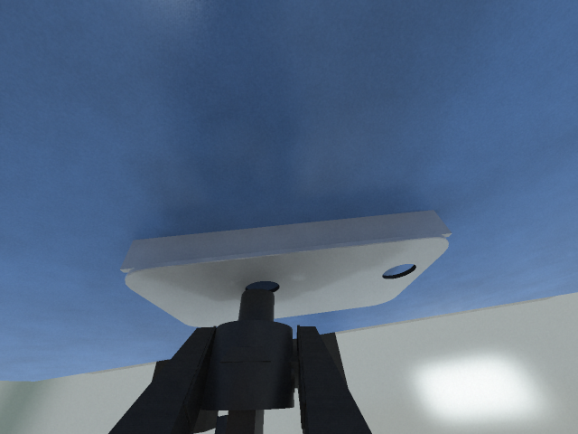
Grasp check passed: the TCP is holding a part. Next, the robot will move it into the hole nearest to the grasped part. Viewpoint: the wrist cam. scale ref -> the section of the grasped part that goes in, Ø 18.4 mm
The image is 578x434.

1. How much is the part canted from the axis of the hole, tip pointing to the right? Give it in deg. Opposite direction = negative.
6.0
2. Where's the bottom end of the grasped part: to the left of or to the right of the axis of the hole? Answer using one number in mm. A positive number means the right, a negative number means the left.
-2.5
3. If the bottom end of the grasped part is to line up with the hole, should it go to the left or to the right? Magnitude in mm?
right, 2.5 mm
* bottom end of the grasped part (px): [258, 294]
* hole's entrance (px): [262, 288]
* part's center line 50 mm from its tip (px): [247, 419]
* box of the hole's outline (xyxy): [245, 281, 279, 295]
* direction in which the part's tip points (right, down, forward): [-0.01, -0.75, 0.66]
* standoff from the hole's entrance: 2.6 mm
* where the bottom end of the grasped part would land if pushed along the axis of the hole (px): [258, 290]
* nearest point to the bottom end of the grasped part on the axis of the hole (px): [262, 293]
